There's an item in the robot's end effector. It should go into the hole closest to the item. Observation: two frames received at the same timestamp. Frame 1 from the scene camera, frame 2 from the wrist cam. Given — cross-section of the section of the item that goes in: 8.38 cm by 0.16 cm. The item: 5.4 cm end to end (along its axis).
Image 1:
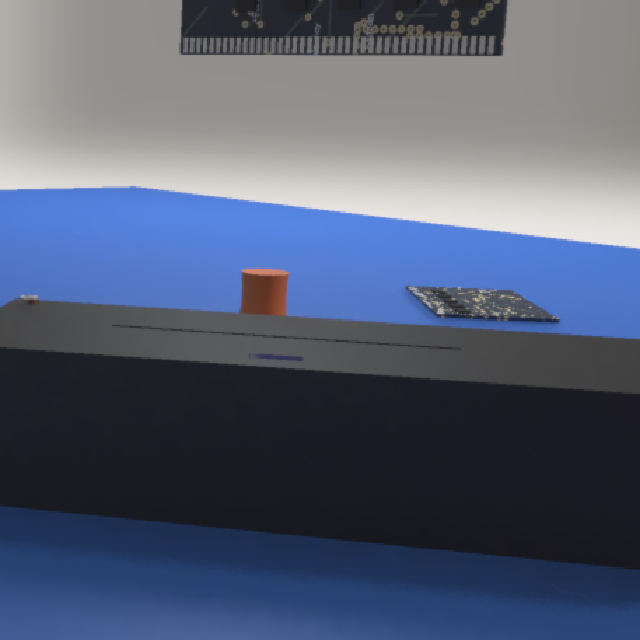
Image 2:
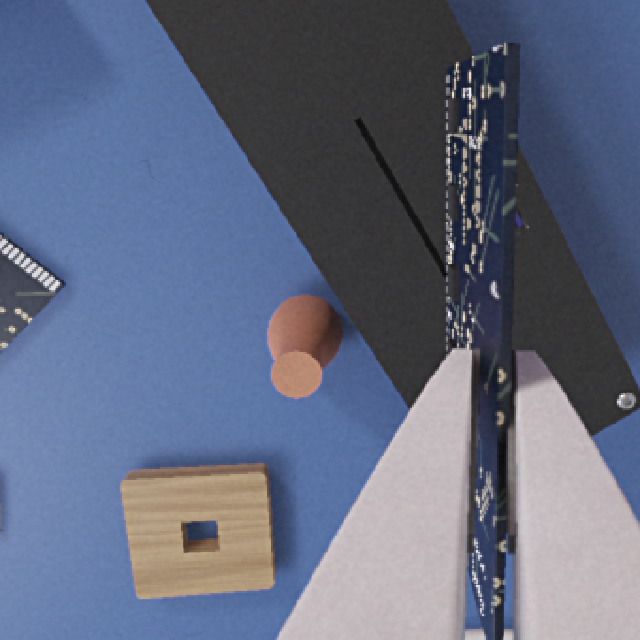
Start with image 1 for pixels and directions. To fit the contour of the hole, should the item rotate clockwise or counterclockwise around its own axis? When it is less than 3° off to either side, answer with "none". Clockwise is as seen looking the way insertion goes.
Counterclockwise
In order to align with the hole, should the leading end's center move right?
No
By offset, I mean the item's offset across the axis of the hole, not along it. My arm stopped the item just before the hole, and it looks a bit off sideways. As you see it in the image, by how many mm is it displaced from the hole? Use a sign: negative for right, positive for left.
-6.2 mm
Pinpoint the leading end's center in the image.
(326, 55)
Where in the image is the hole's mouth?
(281, 336)
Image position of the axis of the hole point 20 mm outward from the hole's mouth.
(286, 255)
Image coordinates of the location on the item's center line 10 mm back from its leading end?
(328, 10)
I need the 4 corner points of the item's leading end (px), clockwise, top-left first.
(186, 54), (490, 55), (493, 56), (189, 54)
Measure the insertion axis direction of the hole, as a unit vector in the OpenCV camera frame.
[-0.03, 0.98, 0.20]
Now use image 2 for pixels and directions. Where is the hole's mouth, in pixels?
(435, 256)
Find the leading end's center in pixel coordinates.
(450, 297)
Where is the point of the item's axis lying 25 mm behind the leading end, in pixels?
(470, 333)
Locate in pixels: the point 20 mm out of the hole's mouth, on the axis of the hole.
(443, 270)
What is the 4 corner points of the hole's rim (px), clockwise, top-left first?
(357, 126), (363, 122), (504, 369), (499, 372)
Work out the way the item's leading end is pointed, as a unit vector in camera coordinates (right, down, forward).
[-0.19, -0.31, 0.93]
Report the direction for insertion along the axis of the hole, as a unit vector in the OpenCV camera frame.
[-0.18, -0.31, 0.93]
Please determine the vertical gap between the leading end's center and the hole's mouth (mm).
67.2
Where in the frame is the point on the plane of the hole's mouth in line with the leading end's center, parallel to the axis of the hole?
(422, 238)
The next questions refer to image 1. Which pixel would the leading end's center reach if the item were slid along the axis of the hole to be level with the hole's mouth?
(307, 337)
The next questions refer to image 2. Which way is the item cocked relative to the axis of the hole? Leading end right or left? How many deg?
0.4° left
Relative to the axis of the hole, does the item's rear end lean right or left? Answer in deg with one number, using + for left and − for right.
-0.4
